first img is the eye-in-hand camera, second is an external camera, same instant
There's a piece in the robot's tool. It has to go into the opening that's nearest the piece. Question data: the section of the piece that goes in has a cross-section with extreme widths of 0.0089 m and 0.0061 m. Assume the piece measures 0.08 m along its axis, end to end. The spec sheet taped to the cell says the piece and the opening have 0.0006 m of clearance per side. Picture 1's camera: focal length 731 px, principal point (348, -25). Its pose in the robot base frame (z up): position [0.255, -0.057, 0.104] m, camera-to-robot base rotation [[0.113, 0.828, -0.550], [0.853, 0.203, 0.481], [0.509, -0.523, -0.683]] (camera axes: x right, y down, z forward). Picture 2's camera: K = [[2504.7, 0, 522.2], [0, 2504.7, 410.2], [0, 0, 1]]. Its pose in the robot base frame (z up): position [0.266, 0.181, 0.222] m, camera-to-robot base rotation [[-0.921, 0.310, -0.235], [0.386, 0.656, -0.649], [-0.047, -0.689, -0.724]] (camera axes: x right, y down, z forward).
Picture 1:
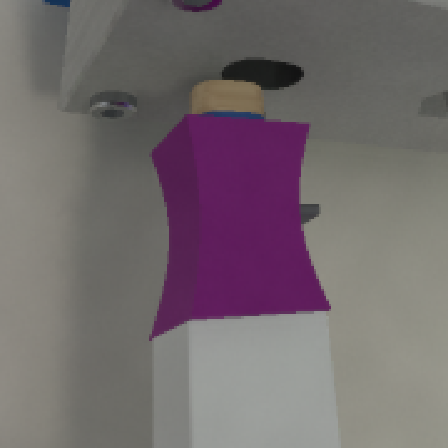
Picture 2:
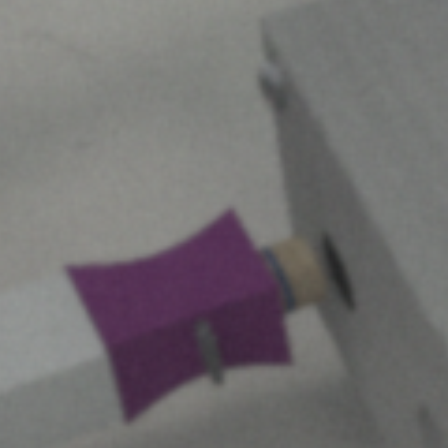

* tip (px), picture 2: (313, 267)
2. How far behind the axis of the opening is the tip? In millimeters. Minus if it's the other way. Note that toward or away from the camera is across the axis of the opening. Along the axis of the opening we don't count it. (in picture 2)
4.2
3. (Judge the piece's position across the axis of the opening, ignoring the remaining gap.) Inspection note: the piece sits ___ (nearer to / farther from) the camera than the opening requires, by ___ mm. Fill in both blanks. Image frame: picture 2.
Farther from, 4.2 mm
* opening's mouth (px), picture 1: (262, 74)
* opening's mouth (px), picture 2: (338, 271)
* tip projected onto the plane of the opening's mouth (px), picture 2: (328, 262)
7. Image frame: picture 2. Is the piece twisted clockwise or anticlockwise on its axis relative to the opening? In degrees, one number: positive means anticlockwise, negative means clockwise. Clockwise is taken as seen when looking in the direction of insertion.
0.5
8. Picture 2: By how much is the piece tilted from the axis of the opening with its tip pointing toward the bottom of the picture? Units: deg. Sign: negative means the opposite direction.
-2.2
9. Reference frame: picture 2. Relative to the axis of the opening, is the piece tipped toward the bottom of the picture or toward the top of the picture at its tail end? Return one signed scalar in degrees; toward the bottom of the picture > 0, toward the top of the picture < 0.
2.2
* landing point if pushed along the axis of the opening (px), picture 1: (226, 76)
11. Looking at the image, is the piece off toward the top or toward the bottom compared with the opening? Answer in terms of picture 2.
It's off toward the top of the image.
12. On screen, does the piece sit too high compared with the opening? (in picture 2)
Yes
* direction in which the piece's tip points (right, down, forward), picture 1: [-0.14, -0.84, 0.52]
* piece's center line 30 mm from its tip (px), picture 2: (62, 356)
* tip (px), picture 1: (226, 90)
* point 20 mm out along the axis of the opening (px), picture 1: (271, 239)
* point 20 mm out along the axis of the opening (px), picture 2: (168, 325)
